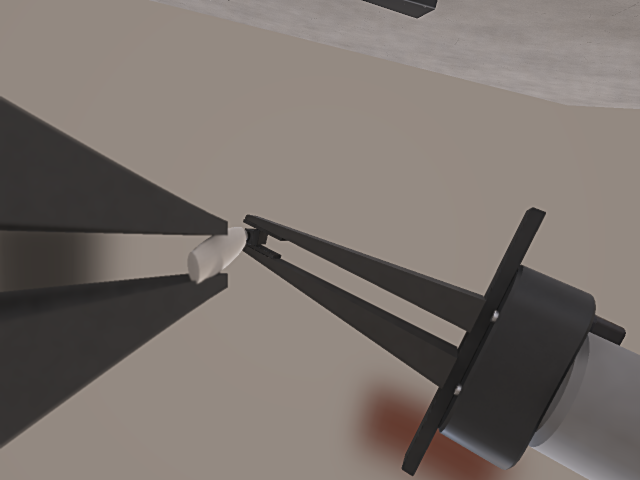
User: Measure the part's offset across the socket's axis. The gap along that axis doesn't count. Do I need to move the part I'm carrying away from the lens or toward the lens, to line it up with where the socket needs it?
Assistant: I need to move it away from the lens.
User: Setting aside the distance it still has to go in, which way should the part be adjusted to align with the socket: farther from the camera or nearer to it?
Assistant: Farther
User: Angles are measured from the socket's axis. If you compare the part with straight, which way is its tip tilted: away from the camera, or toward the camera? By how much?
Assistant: Away from the camera, 12 degrees
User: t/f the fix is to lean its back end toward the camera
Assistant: false
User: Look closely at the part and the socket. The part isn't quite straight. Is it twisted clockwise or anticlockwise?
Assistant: anticlockwise
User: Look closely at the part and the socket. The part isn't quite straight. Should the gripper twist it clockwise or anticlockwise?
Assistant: clockwise
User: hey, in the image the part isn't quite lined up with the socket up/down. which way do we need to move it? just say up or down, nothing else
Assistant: down
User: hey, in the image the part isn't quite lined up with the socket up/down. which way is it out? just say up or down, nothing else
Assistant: up
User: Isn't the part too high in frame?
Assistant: Yes
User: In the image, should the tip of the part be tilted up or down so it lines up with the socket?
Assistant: down
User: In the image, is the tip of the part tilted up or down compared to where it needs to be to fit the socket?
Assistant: up
